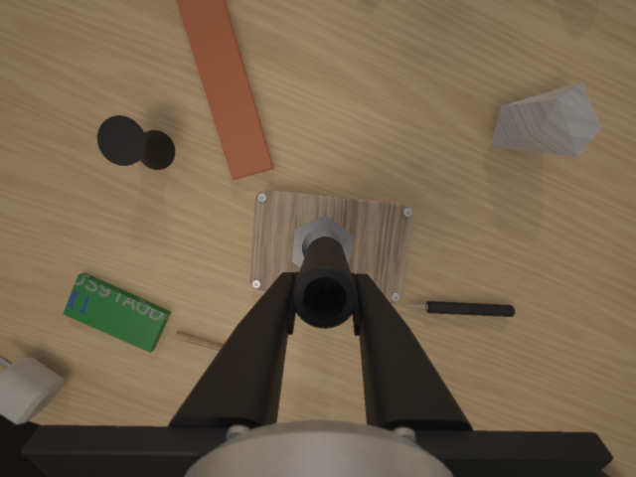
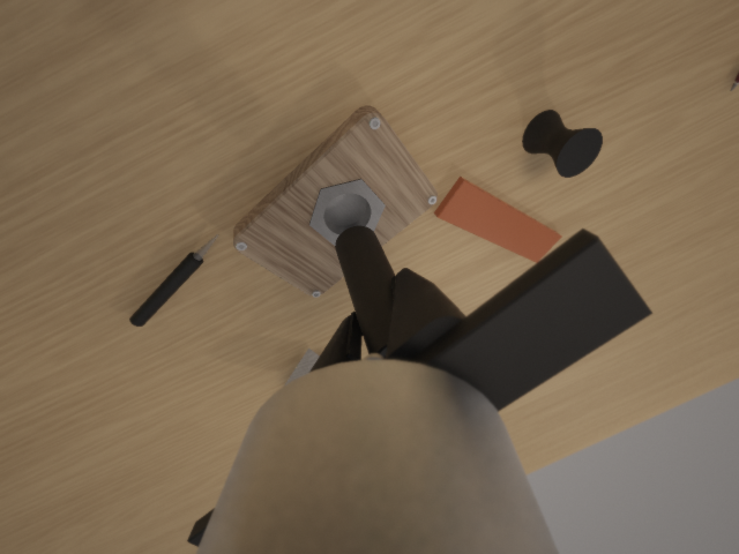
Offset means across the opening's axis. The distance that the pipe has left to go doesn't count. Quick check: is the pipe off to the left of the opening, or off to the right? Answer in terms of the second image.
It's off to the left.
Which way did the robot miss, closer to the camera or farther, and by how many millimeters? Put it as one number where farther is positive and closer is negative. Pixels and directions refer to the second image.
+1.4 mm
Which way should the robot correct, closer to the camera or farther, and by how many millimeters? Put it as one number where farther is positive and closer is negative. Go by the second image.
-1.4 mm
